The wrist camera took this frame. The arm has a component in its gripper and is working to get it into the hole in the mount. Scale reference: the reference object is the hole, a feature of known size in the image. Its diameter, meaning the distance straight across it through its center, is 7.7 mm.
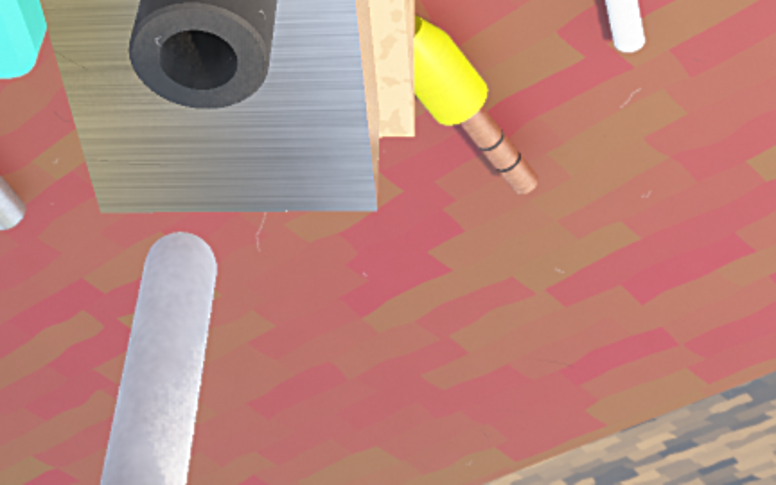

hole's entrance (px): (198, 60)
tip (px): (185, 241)
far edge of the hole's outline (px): (193, 88)
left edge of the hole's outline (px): (158, 53)
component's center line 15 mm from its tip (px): (157, 399)
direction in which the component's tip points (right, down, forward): [0.13, -0.61, 0.78]
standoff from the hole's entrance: 21.5 mm
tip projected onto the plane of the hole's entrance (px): (215, 67)
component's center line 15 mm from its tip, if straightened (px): (157, 399)
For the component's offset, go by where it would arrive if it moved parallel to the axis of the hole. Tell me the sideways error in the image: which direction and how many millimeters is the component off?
Right, 1.8 mm
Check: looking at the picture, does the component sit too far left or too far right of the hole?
Too far right
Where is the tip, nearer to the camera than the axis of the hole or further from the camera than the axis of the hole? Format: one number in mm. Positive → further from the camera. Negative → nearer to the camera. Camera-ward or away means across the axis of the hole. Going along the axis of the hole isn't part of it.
+0.4
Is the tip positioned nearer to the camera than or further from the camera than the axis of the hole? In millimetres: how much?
0.4 mm further
